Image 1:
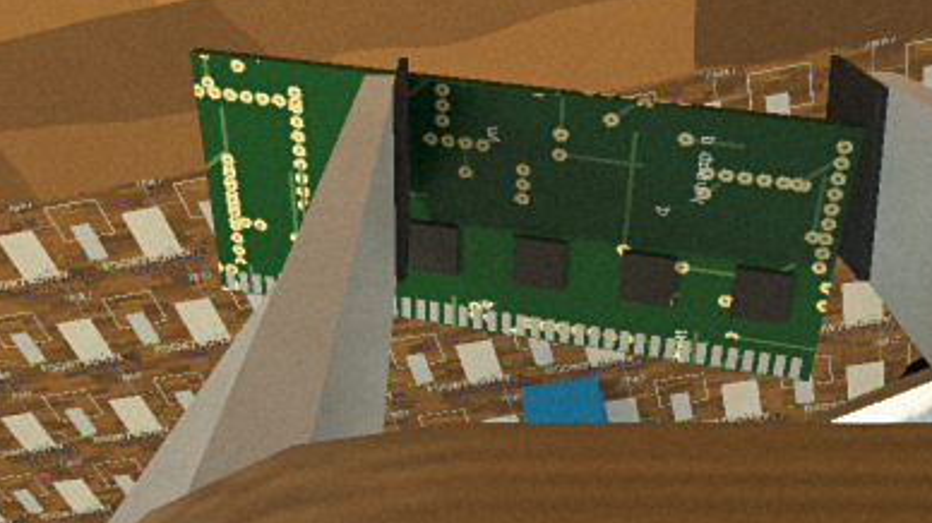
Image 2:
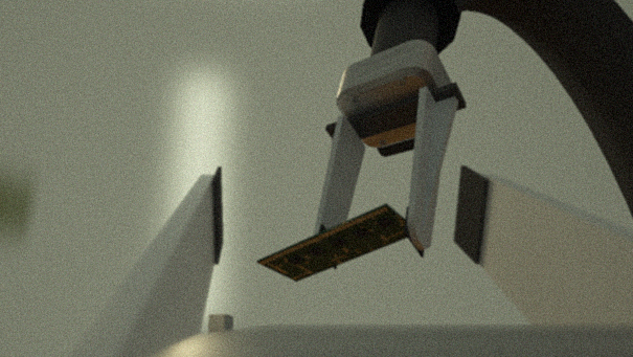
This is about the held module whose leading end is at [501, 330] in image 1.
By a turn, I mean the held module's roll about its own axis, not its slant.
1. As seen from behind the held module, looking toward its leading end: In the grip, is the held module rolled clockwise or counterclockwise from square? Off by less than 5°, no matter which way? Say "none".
Clockwise
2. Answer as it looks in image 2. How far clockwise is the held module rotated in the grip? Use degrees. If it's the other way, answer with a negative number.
-13
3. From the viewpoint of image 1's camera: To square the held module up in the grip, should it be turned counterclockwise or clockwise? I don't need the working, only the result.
Counterclockwise
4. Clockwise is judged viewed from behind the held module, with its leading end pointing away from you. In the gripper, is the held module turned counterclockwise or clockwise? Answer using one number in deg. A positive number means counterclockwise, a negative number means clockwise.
-13
